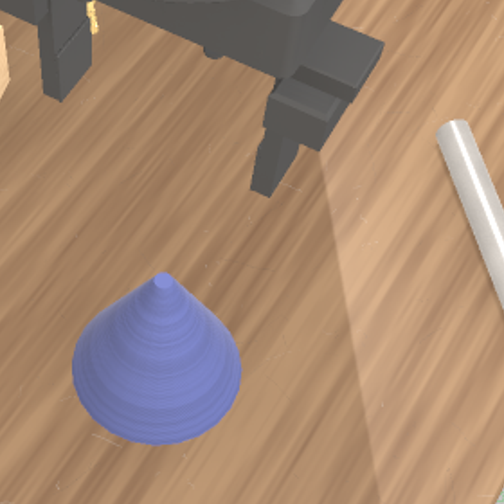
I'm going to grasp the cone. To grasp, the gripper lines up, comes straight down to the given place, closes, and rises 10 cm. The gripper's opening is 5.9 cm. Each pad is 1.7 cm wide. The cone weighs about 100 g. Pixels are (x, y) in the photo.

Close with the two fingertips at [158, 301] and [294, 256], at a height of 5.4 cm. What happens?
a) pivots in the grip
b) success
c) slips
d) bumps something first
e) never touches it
d
